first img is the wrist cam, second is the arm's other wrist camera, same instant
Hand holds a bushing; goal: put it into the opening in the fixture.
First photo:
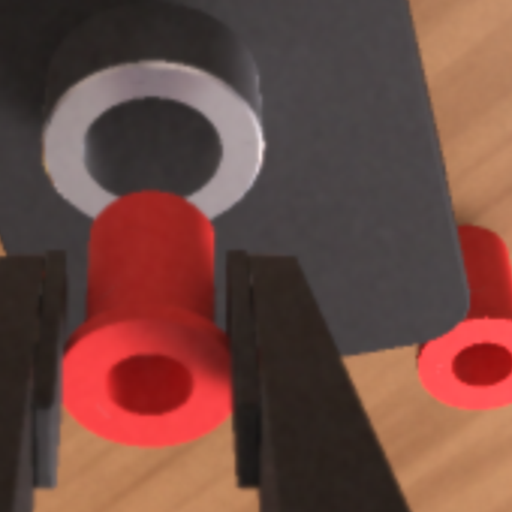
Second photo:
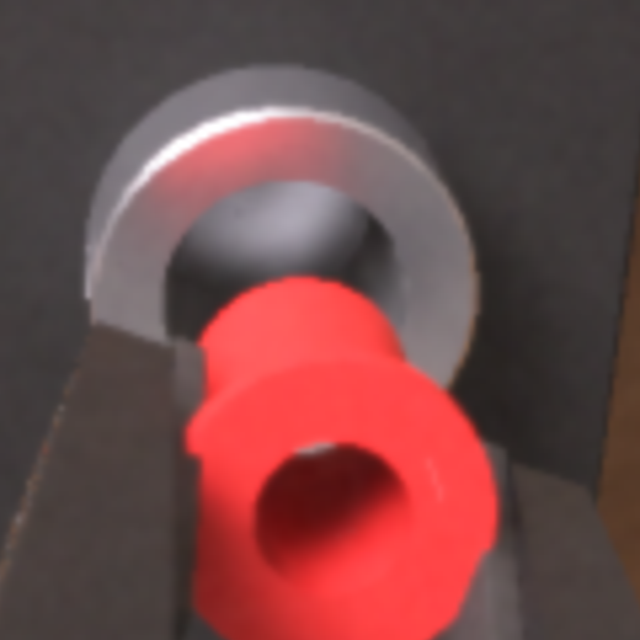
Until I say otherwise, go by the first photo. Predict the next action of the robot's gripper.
It's lined up and straight, so slide it straight in.

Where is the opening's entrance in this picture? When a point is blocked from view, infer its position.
(152, 151)

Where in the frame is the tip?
(151, 238)

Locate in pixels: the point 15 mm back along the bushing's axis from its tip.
(149, 344)

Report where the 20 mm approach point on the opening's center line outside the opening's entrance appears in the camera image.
(151, 280)

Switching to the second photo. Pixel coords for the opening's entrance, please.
(285, 299)

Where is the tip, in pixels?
(300, 384)

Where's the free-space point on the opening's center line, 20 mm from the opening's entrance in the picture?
(312, 410)

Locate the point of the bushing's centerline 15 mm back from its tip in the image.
(323, 481)

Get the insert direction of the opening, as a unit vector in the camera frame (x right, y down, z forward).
[-0.09, -0.15, 0.98]

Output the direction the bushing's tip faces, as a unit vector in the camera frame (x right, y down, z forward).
[-0.09, -0.16, 0.98]

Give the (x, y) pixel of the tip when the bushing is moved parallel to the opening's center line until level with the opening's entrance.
(281, 307)

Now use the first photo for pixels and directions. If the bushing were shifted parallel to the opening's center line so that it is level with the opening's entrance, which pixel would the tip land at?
(152, 148)

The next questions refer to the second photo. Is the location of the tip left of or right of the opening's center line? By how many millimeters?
0 mm
